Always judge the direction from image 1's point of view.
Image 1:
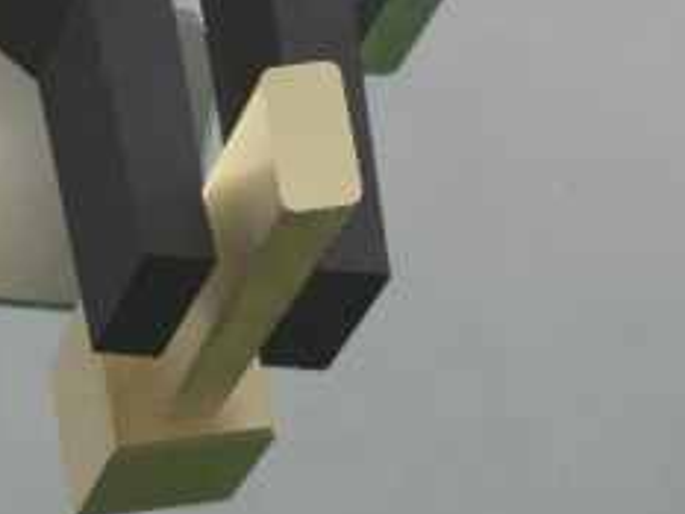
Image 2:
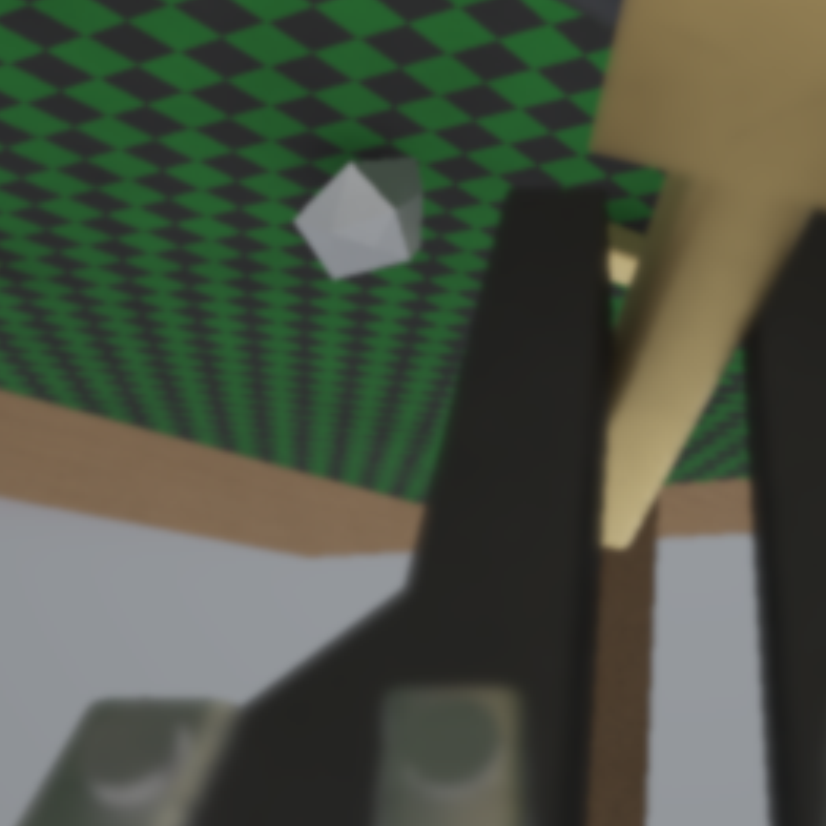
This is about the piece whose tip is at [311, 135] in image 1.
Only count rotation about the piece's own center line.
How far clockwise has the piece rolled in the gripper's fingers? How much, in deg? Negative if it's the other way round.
-9
